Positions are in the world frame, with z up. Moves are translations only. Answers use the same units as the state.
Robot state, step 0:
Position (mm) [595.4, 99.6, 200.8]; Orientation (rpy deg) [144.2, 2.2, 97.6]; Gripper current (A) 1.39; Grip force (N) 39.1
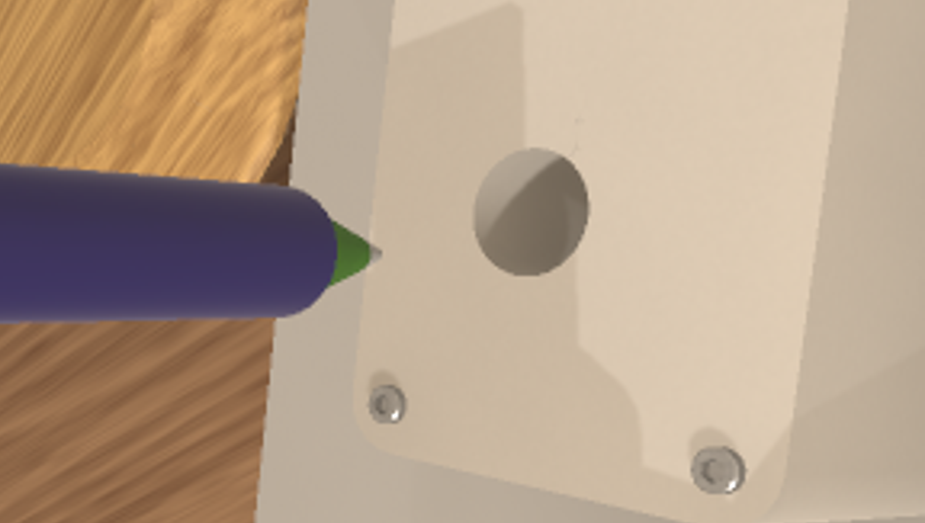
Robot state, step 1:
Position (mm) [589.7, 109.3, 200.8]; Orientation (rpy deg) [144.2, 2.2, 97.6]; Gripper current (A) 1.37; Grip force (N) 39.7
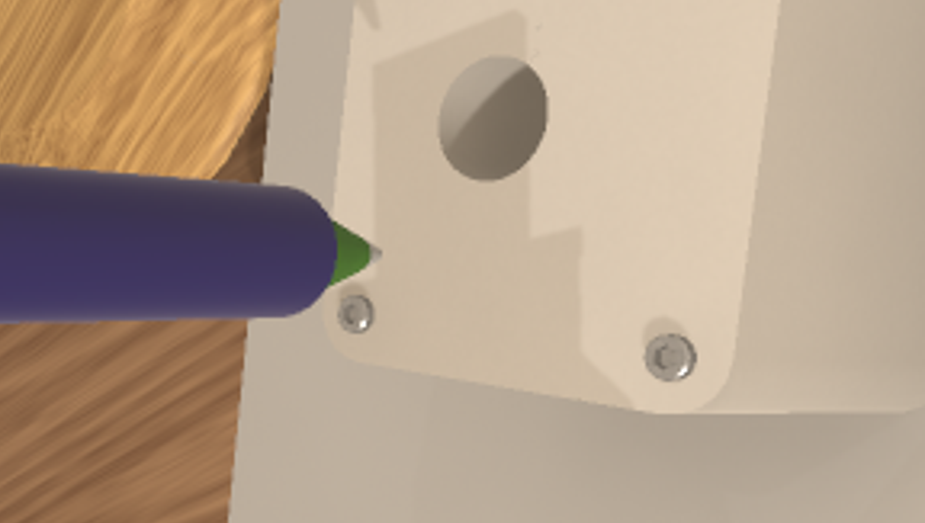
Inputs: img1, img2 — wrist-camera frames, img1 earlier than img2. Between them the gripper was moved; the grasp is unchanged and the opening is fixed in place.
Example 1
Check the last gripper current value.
1.37 A

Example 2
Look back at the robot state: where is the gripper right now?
[589.7, 109.3, 200.8]
